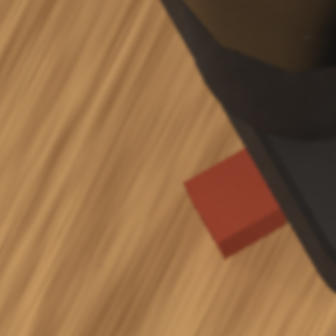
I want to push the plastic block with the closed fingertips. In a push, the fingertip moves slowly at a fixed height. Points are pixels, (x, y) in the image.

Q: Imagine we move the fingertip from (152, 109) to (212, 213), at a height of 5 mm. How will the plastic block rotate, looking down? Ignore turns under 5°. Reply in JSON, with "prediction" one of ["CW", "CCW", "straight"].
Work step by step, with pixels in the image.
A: In the image, it goes mostly down.
The center of mass is at (236, 204). Projected to the push's height, it's at (238, 212).
The push's line passes left of the center of mass.
Pushing down, left of the center of mass, turns it counterclockwise.
Answer: {"prediction": "CCW"}
